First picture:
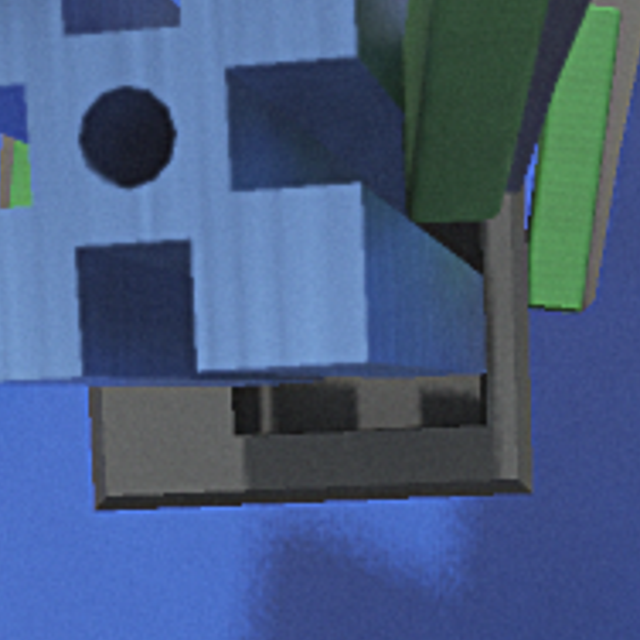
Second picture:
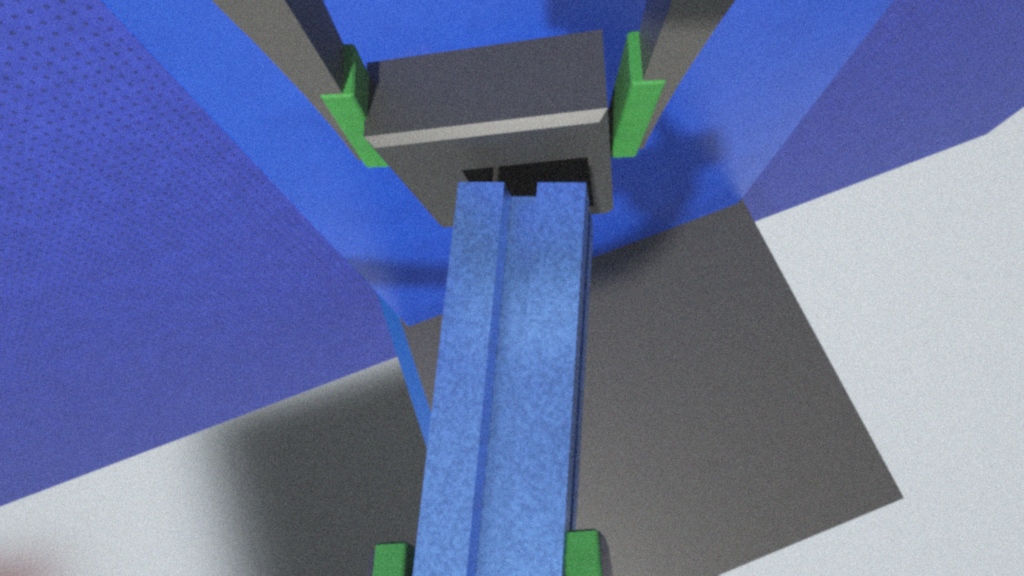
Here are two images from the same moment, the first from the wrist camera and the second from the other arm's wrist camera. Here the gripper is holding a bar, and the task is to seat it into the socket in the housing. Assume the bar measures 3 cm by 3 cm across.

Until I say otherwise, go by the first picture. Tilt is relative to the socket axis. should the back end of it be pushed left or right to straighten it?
right
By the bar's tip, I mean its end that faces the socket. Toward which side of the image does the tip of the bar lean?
Right
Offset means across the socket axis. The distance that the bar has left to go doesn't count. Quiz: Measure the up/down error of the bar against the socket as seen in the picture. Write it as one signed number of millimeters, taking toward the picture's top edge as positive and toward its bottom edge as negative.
+5.6 mm
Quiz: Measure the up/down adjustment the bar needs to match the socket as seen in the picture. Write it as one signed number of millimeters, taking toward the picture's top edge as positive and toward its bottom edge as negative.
-5.6 mm
